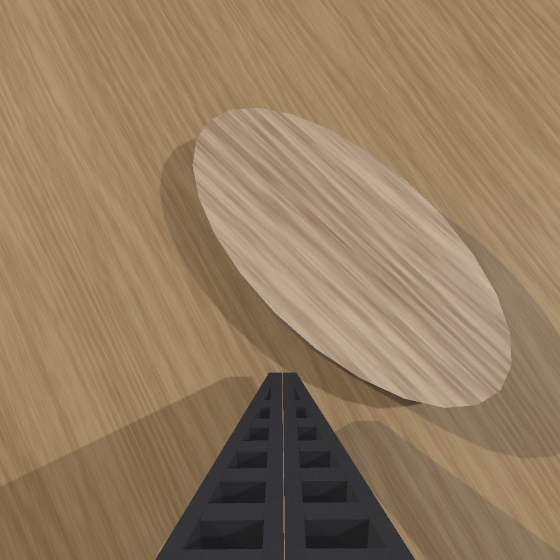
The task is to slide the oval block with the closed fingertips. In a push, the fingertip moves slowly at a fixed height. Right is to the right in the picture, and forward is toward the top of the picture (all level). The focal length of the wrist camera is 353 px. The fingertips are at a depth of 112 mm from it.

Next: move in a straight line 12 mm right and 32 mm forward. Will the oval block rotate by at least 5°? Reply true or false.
false

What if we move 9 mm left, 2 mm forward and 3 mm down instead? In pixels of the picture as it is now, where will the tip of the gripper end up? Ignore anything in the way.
(255, 380)

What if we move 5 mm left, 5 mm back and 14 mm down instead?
(268, 399)

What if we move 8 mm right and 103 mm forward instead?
(304, 104)
